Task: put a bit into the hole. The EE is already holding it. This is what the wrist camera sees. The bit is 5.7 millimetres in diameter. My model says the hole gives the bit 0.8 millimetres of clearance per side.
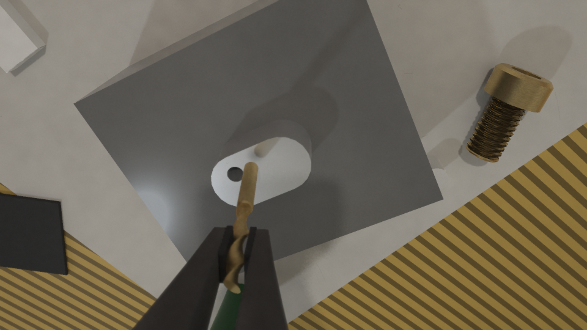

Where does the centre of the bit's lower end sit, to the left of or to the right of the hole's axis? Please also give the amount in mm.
5.4 mm right
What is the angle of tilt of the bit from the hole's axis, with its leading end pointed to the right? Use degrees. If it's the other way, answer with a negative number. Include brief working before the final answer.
Leading end at [251, 167]
50 mm back along its center line: [239, 237]
If it were straight, that would be at [231, 241]
The difference has a component of 7.4 px to the right
At about 3.29 px/mm, that's 7.4 / 3.29 = 2.2 mm
Its tail end leans asin(2.2 / 50) = 3° that way, so its leading end points to the left
Answer: -3
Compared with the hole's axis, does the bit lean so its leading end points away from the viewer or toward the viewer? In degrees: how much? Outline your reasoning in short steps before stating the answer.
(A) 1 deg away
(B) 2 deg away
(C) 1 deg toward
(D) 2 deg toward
If it were straight, the bit would be seen about 28° from end-on
It's seen about 26° from end-on
Its tail end leans 28 - 26 = 2° toward the viewer, so its leading end points away from the viewer
Answer: B
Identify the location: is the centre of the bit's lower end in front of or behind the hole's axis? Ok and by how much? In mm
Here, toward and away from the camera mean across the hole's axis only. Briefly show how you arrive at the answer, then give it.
Leading end at [251, 167], hole at [235, 174]
Gap along the axis ≈ 5.5 mm
Pushed straight in, it lands at [252, 161]
Its miss has a component of 17.2 px toward the viewer
Scale that way ≈ 2.11 px/mm
Offset = 17.2 / 2.11 = 8.2 mm
Answer: 8.2 mm in front
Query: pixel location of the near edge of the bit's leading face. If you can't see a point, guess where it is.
[252, 162]
